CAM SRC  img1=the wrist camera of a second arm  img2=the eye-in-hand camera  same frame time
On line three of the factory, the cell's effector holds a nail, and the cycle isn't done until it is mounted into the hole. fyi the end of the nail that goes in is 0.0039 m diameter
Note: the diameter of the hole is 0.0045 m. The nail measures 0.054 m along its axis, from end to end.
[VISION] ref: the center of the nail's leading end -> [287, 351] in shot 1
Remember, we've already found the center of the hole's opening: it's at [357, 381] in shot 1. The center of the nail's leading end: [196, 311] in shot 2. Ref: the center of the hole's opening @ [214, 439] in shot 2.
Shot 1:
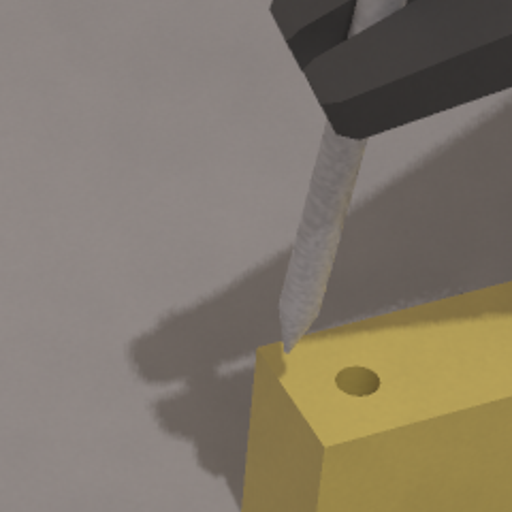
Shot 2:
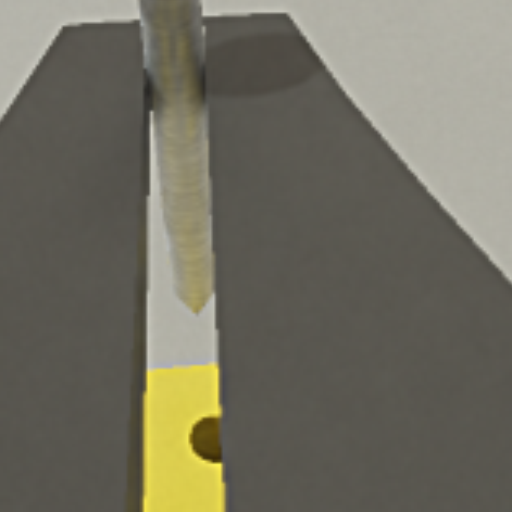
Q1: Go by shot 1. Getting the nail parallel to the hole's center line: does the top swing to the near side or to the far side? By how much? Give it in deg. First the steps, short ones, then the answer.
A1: If it were straight, the nail would be seen about 49° from end-on
It's seen about 47° from end-on
Its top leans 49 - 47 = 2° to the near side, so its leading end points to the far side
=> far side, 2 degrees

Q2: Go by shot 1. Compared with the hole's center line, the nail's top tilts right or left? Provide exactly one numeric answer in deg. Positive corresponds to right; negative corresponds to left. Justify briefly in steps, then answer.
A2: Leading end at [287, 351]
30 mm back along its center line: [354, 101]
If it were straight, that would be at [315, 88]
The difference has a component of 40.5 px right
At about 11.84 px/mm, that's 40.5 / 11.84 = 3.4 mm
Its top leans asin(3.4 / 30) = 7° that way, so its leading end points left
=> 7

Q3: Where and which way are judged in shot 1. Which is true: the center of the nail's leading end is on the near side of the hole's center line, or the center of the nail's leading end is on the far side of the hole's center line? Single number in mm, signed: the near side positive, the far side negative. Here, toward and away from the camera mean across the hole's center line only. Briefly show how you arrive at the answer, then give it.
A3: Shot 1: leading end at [287, 351], hole at [357, 381]
Shot 2: leading end at [196, 311], hole at [214, 439]
Let g be the gap along the axis, d the offset away from shot 1's camera, and s the offset to the right in shot 1
s ≈ -7.1 mm
In shot 1 it looks 1.9 mm out along the axis: 0.74 g + 0.67 d + 0.02 s = 1.9
In shot 2 it looks -2.8 mm across the axis (right is positive): 0.96 d - 0.29 s = -2.8
Solving: g = 7.3 mm, d = -5.1 mm
=> 5.1

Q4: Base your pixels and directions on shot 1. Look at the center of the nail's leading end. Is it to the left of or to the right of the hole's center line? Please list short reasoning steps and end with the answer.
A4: Leading end at [287, 351], hole at [357, 381]
Gap along the axis ≈ 7.3 mm
Pushed straight in, it lands at [281, 407]
Its miss has a component of 72.8 px left
Scale that way ≈ 10.2 px/mm
Offset = 72.8 / 10.2 = 7.1 mm
=> left
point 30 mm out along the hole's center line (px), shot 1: [393, 132]
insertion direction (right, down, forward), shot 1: [0.02, 0.70, 0.71]
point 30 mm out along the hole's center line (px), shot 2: [235, 261]
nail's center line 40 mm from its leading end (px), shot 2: [174, 61]
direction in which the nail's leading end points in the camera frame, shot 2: [0.10, 0.51, 0.85]
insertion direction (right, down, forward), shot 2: [0.02, 0.59, 0.81]
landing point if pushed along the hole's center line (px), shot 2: [193, 350]
